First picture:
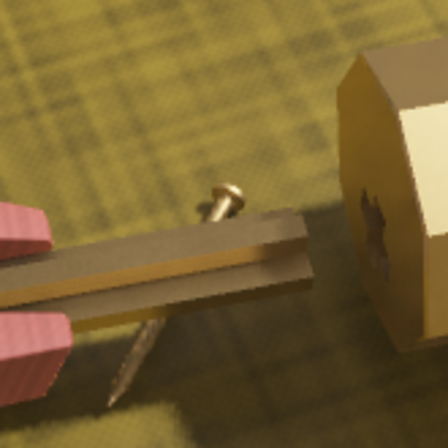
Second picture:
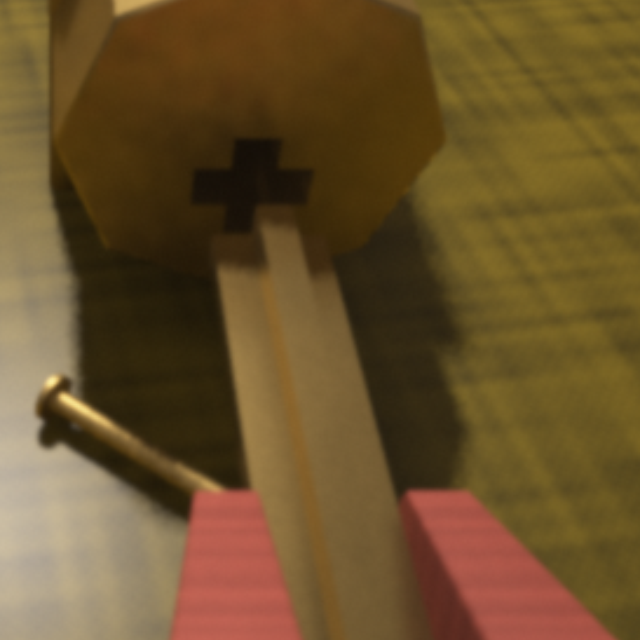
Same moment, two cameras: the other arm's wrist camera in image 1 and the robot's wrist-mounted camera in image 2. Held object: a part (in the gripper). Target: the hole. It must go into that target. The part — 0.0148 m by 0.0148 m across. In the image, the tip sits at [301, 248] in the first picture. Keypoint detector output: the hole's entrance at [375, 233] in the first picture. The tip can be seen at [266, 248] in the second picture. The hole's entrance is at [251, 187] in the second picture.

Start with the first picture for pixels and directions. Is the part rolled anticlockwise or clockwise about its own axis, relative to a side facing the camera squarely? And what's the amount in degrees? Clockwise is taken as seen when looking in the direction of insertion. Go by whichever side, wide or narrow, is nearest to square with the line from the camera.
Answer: 31° anticlockwise
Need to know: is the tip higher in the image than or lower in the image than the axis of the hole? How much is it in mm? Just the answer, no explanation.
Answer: 0 mm
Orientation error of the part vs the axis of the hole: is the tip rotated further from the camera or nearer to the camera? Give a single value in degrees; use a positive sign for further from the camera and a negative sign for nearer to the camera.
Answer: 0
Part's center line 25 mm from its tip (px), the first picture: [163, 273]
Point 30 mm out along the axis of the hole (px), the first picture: [211, 264]
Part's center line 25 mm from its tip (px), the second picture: [295, 389]
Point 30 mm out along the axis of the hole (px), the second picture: [283, 338]
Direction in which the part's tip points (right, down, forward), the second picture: [0.00, -0.69, 0.72]
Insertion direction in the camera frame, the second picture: [-0.01, -0.69, 0.72]
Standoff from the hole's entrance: 14 mm
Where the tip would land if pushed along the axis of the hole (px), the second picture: [253, 186]
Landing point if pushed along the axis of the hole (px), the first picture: [375, 234]
